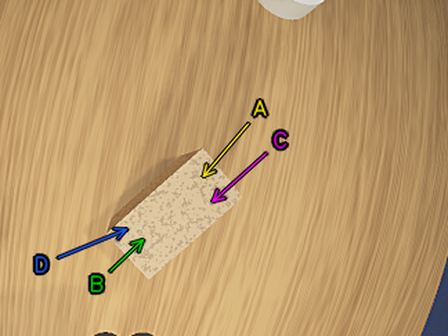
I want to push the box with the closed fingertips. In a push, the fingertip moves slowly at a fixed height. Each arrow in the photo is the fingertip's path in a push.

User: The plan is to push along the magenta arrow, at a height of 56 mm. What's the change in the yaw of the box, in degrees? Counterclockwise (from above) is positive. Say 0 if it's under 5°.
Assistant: -10
